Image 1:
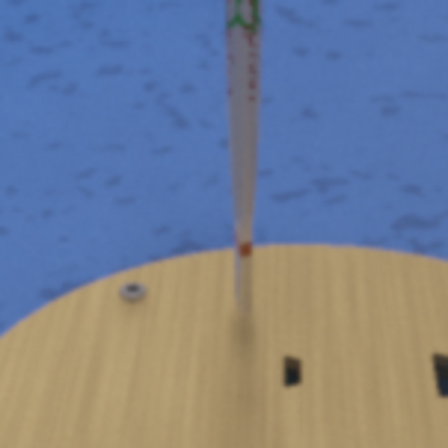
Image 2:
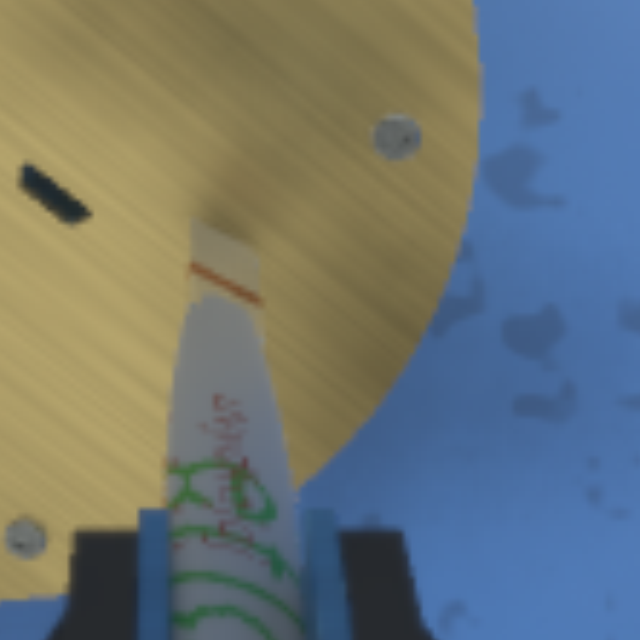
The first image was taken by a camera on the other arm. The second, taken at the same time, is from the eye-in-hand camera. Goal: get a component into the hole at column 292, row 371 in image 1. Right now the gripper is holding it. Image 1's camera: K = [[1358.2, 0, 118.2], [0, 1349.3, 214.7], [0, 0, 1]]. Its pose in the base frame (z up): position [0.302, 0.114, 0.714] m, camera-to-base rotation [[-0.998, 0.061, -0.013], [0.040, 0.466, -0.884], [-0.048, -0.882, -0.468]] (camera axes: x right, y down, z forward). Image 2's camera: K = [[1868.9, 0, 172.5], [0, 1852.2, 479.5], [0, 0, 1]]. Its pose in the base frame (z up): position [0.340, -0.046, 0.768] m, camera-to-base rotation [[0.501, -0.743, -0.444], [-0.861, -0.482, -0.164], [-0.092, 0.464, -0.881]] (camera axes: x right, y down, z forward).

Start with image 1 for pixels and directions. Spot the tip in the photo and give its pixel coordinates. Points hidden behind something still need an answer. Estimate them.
(243, 306)
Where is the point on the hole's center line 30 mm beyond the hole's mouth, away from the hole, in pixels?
(295, 192)
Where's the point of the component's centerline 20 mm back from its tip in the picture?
(243, 187)
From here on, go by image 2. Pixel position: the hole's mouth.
(52, 196)
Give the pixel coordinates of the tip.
(218, 241)
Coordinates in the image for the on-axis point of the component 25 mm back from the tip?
(224, 366)
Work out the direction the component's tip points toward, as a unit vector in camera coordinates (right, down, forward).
[0.00, -0.53, 0.85]
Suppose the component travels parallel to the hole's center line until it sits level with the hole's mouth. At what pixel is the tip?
(220, 233)
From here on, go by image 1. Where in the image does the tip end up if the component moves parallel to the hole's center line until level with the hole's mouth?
(243, 317)
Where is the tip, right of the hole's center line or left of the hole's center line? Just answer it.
Left
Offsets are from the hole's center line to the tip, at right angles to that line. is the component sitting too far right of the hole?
no
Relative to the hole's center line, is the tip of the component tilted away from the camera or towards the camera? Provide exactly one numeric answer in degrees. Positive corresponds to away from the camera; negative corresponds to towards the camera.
-7
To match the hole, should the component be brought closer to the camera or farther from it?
Closer
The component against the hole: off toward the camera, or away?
away
